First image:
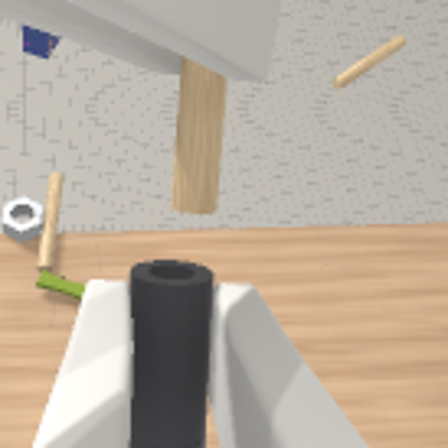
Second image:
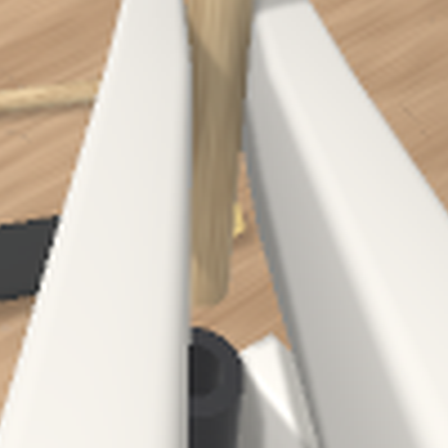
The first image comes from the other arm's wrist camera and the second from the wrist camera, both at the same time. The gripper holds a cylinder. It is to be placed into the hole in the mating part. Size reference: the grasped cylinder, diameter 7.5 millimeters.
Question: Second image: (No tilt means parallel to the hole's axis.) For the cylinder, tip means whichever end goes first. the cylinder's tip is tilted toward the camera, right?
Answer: yes
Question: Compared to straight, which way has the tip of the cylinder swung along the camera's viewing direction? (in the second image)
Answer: Toward the camera
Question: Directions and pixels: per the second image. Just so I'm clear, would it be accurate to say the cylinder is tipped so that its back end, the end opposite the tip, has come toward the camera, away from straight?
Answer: No
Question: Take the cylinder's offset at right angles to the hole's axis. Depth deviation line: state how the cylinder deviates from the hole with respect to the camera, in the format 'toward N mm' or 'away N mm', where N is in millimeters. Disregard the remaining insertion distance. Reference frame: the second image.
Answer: away 5.1 mm
